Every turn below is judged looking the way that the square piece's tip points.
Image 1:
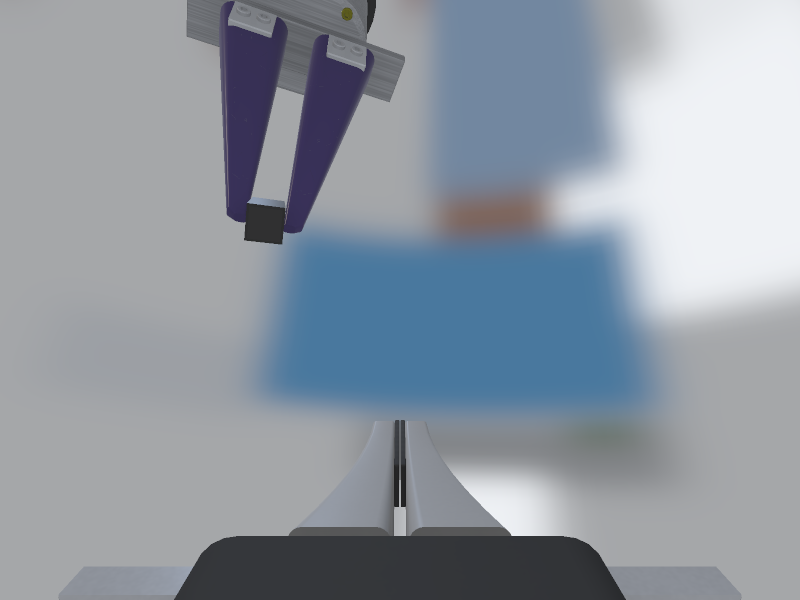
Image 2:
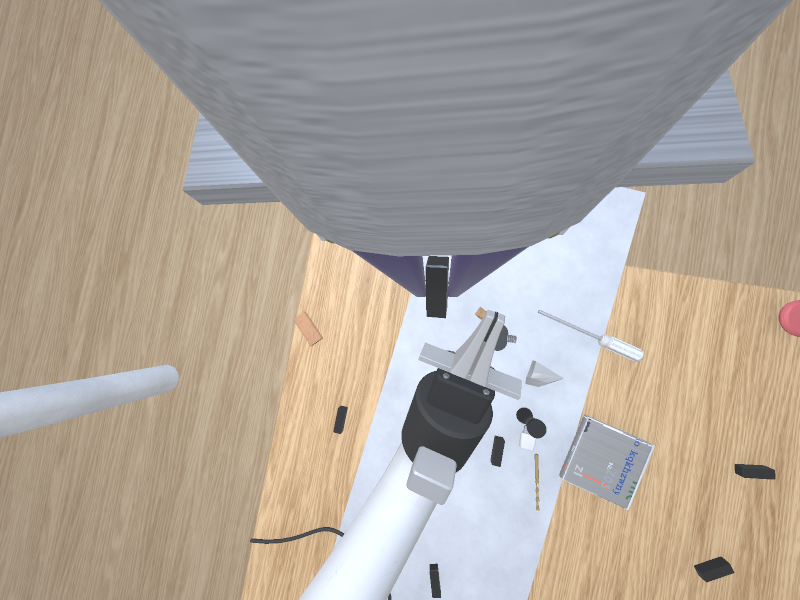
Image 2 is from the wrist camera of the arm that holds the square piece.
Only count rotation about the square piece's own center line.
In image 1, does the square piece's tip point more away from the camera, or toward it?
Toward
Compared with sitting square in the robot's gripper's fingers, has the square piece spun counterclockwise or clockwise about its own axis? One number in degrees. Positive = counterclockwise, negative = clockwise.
-6
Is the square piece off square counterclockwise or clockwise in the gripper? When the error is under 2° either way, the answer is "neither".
Clockwise
